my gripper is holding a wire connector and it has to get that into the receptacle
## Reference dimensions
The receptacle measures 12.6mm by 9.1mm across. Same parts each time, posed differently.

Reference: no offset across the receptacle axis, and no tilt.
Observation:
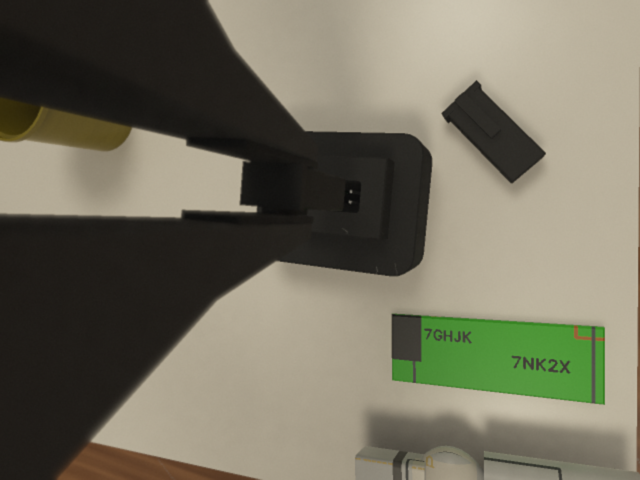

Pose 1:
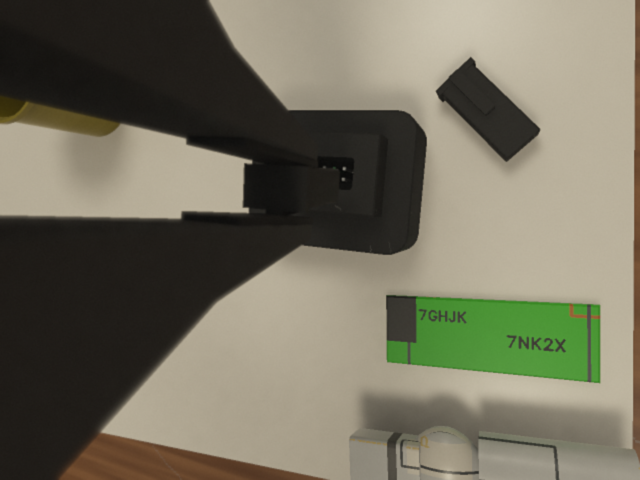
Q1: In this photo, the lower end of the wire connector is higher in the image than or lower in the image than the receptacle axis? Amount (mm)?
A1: 4 mm lower
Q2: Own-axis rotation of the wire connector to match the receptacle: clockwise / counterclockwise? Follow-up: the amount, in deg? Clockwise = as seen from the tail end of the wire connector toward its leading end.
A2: 0°
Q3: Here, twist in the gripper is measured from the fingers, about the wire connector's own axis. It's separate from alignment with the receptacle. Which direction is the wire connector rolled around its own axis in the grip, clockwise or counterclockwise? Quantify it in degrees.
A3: 0°

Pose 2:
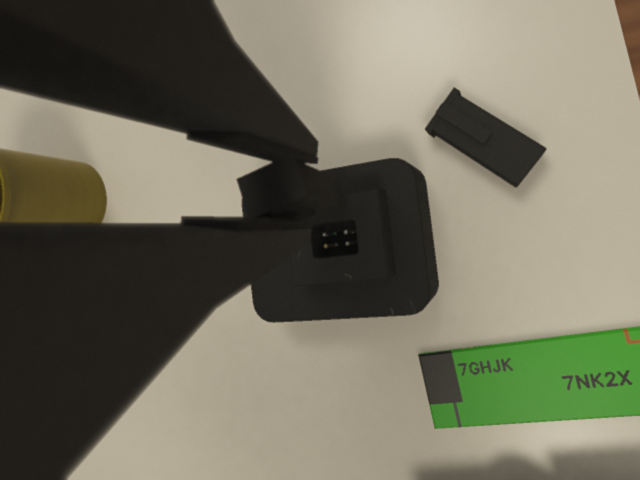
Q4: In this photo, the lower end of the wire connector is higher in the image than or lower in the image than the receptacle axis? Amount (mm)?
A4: 10 mm higher
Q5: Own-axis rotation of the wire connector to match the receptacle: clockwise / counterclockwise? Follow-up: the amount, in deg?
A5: 13° clockwise
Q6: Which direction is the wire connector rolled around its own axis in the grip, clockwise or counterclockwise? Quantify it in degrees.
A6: 26° counterclockwise
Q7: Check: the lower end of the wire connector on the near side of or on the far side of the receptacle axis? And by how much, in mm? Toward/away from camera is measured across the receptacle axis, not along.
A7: 3 mm to the far side

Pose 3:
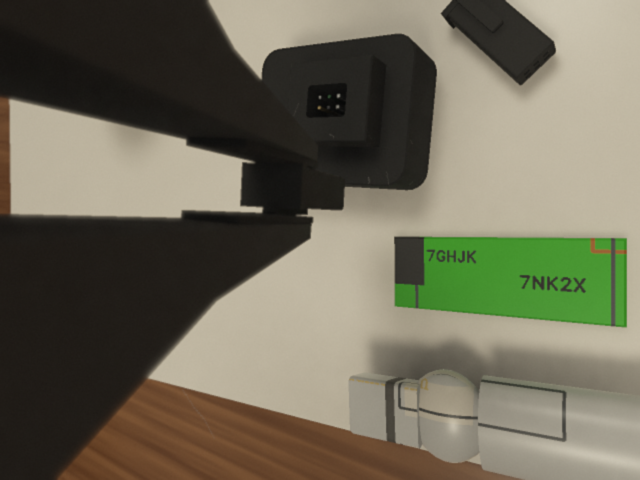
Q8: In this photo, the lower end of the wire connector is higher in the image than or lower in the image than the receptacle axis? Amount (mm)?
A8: 24 mm lower
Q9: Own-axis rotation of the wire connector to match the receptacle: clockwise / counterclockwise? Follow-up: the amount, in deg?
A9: 2° clockwise
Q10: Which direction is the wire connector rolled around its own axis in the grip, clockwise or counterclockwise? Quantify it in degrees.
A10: 2° counterclockwise
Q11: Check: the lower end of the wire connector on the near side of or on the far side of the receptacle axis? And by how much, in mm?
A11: 12 mm to the near side

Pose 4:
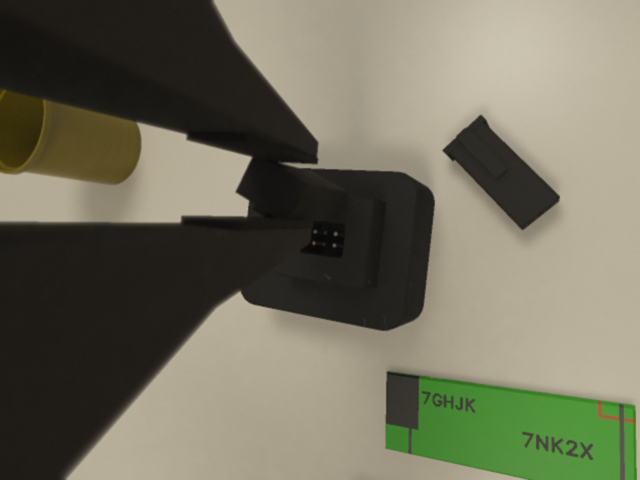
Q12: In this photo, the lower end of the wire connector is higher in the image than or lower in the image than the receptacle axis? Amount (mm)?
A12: 11 mm higher
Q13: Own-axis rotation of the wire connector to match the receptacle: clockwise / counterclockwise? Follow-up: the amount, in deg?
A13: 24° counterclockwise
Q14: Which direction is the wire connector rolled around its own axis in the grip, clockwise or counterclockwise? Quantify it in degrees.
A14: 24° clockwise

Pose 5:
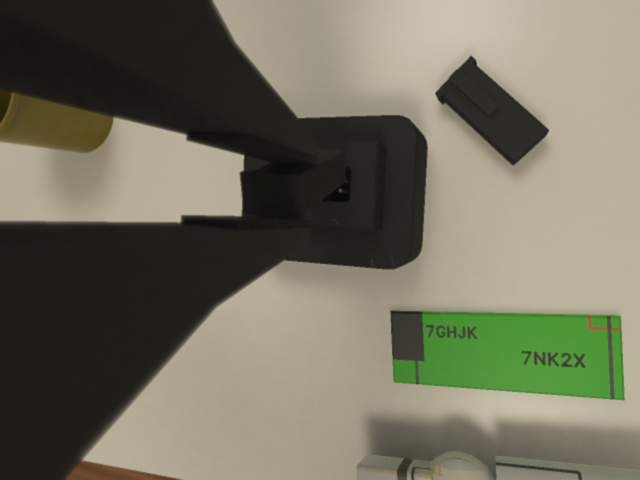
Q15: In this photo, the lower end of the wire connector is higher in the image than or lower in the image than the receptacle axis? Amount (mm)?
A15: 4 mm higher
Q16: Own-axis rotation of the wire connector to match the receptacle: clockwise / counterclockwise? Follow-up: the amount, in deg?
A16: 2° counterclockwise
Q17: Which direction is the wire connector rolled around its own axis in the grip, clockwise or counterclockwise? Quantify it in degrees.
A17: 0°

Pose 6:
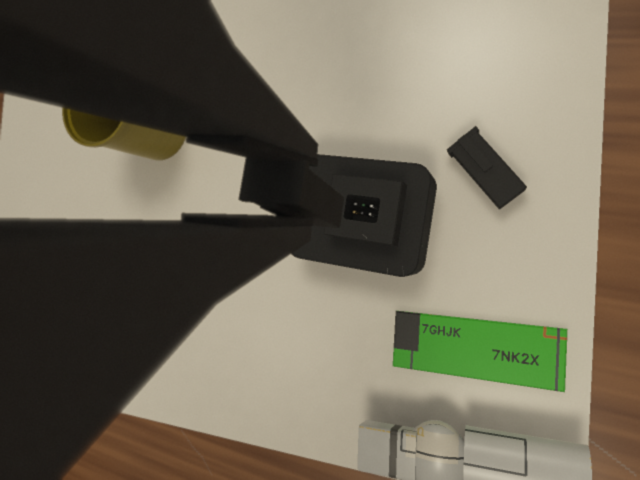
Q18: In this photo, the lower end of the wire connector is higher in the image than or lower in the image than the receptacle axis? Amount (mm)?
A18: 4 mm lower
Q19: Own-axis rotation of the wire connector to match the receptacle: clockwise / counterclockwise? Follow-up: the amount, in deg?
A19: 3° clockwise
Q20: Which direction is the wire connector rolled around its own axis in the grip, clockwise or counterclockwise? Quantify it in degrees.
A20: 0°
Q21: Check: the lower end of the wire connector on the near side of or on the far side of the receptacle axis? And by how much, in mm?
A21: 4 mm to the near side

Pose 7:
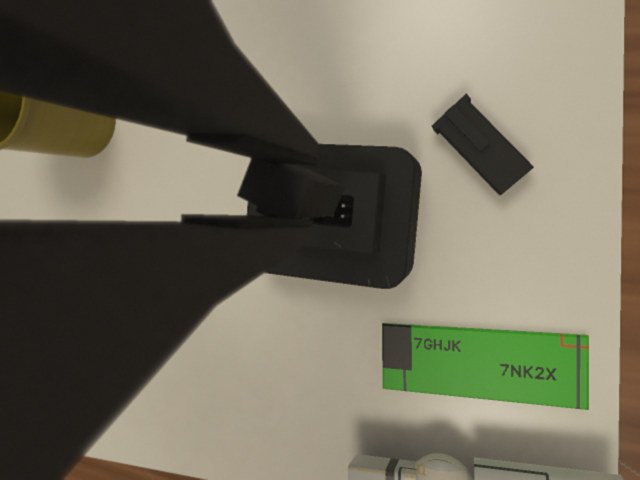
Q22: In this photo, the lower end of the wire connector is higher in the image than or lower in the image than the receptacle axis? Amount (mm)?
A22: 5 mm higher
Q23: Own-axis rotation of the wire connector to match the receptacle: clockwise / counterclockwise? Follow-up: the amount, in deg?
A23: 20° counterclockwise
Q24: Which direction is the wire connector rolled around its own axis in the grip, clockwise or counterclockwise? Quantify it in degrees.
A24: 20° clockwise
